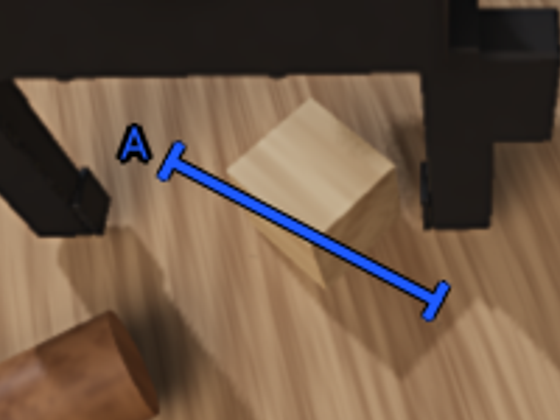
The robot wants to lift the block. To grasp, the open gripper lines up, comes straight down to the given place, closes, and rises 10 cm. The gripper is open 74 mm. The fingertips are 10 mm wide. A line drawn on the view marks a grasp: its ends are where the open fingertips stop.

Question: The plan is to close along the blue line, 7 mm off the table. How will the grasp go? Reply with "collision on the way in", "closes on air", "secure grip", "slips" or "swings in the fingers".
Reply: secure grip
